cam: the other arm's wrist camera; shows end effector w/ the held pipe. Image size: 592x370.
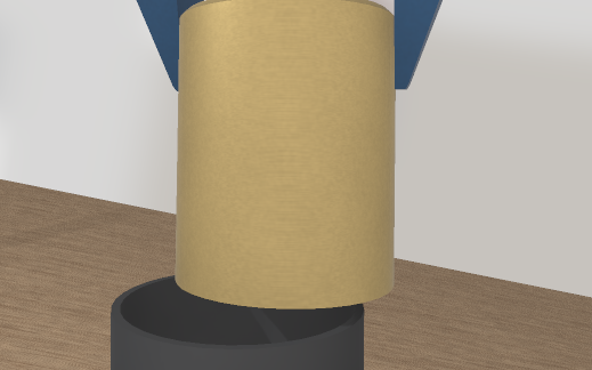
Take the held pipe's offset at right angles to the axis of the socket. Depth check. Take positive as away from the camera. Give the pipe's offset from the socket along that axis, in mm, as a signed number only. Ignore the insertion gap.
+6.7
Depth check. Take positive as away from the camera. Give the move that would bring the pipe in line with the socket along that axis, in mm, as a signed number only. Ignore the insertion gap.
-6.7
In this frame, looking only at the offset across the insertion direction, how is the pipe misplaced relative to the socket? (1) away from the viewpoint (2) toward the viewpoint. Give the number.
1
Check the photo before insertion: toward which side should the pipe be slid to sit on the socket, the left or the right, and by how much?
The left, 8.0 mm
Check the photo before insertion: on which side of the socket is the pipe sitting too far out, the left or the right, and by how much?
The right, 8.0 mm
